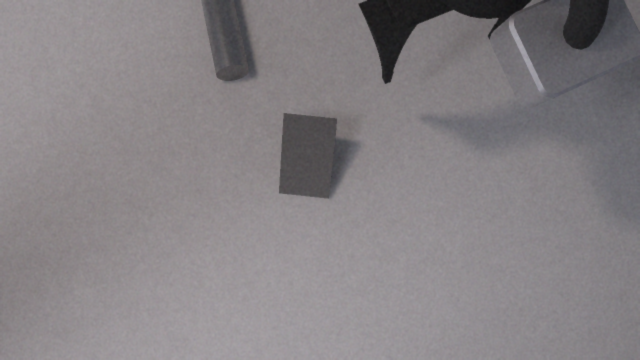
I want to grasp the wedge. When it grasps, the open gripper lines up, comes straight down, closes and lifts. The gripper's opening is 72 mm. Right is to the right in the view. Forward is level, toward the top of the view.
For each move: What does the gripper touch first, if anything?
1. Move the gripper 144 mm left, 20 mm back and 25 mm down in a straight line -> Nothing
